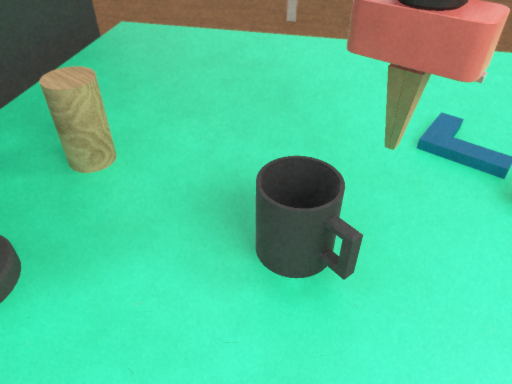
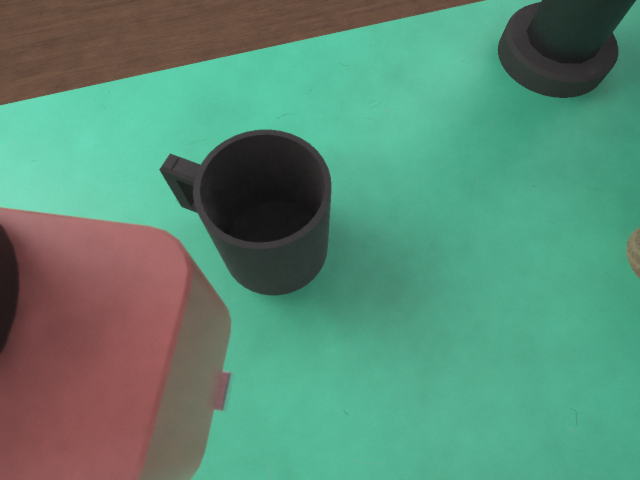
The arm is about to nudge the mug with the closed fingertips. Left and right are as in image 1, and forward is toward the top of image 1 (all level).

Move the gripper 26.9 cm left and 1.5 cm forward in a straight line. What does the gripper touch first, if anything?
Nothing
